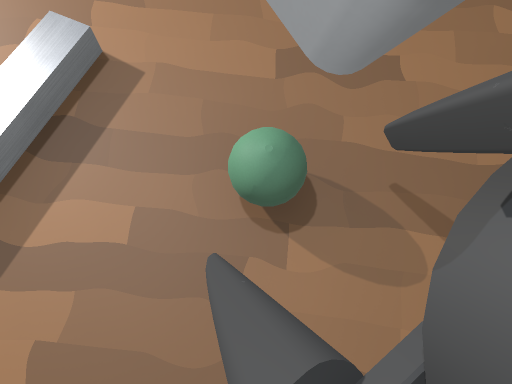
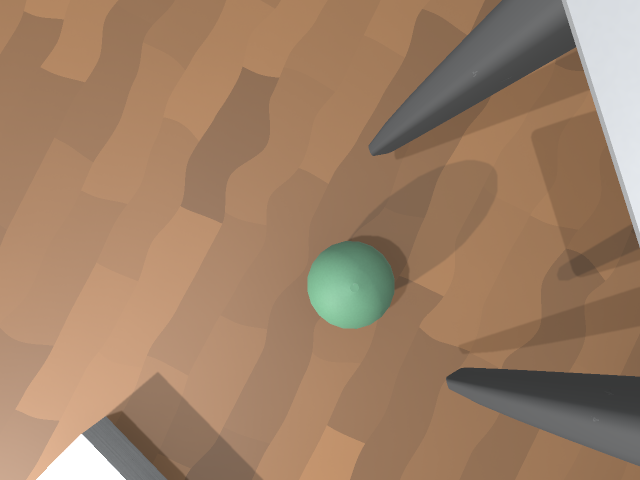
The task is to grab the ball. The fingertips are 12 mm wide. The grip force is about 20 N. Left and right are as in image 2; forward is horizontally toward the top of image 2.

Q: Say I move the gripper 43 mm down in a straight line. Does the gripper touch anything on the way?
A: Yes.
